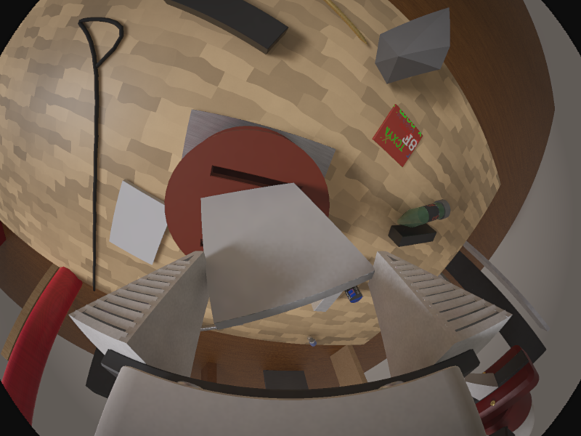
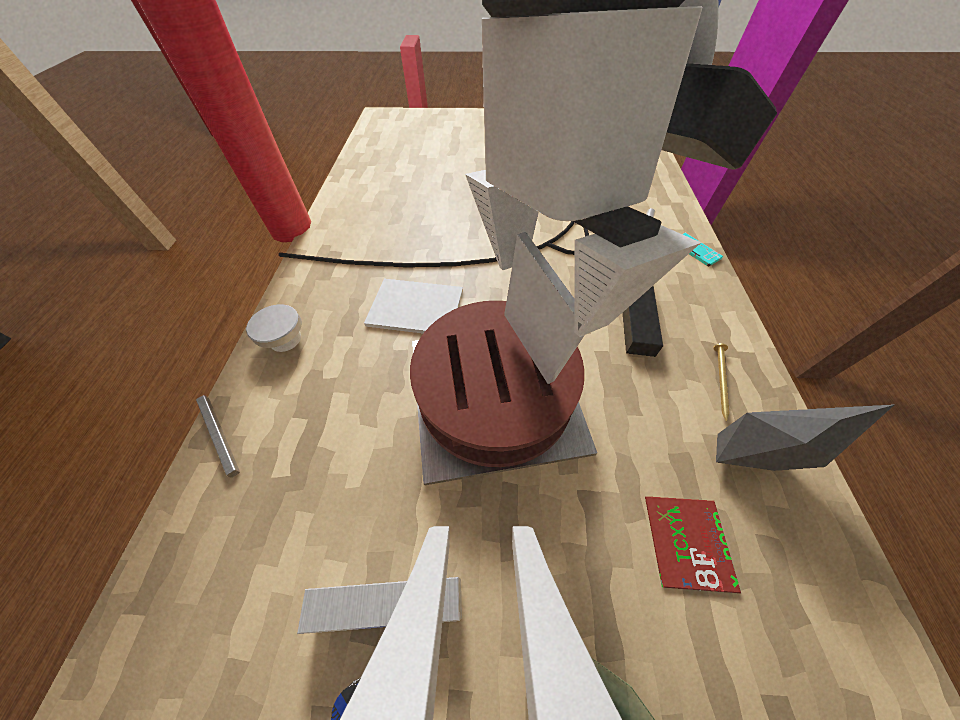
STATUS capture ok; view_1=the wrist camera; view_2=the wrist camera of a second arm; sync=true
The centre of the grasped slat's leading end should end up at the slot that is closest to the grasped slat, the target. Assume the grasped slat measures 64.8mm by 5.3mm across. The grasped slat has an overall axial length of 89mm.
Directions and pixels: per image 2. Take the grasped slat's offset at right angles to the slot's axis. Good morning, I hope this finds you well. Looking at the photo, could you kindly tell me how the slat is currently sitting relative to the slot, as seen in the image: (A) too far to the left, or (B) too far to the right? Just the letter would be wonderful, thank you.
A

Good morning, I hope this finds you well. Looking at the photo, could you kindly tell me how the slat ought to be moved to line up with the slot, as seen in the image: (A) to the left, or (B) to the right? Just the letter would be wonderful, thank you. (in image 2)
B

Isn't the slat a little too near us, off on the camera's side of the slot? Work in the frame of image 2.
No

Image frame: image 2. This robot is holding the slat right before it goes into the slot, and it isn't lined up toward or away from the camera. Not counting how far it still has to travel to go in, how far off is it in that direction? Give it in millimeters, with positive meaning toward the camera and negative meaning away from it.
-2 mm

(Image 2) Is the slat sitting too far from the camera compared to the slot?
Yes

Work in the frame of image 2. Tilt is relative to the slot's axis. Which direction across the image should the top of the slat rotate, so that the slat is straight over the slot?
Left

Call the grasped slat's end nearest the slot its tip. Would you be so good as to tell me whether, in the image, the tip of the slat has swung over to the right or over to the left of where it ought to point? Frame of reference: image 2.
It has swung 4° over to the left.

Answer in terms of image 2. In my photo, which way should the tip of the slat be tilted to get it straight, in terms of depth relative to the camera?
Toward the camera

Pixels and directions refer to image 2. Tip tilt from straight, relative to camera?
11° away from the camera.

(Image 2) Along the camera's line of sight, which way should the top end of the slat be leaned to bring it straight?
Away from the camera

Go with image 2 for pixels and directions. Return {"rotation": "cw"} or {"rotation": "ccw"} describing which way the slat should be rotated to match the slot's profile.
{"rotation": "cw"}

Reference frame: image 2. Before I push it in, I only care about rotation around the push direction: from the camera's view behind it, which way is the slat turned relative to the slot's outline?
Counterclockwise

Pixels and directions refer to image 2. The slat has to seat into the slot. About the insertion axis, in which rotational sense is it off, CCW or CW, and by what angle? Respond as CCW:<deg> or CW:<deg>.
CCW:18
